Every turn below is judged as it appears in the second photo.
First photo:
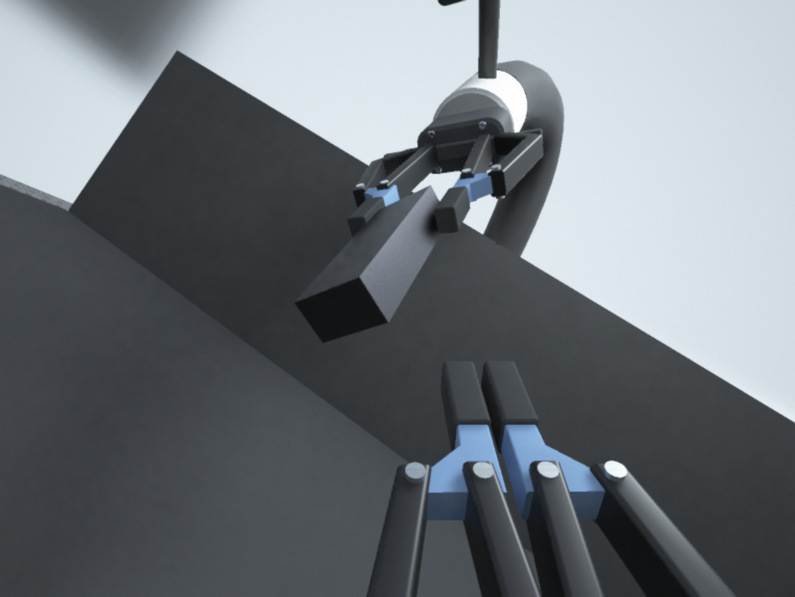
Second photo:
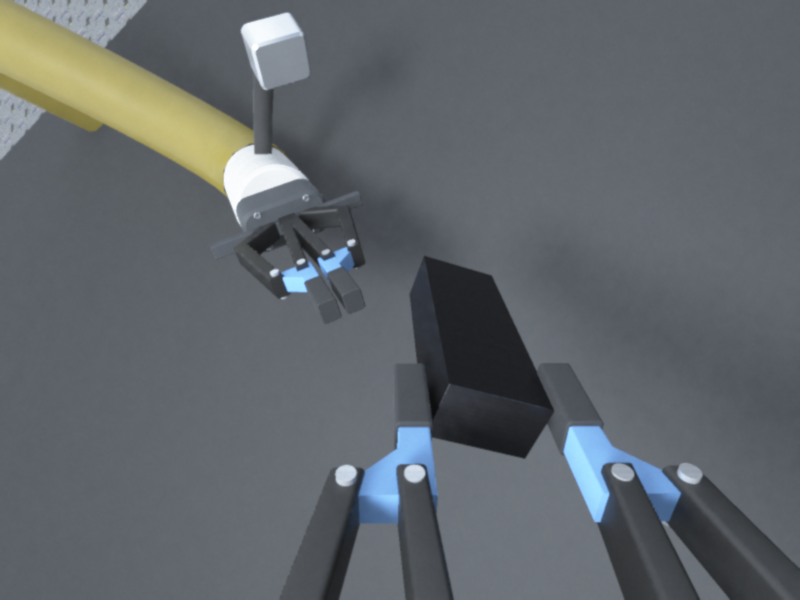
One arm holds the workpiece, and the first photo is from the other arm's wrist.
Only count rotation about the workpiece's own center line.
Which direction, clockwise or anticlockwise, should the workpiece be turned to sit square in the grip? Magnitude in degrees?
anticlockwise, 17 deg
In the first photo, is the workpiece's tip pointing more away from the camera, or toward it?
toward
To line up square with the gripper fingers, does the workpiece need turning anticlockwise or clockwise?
anticlockwise
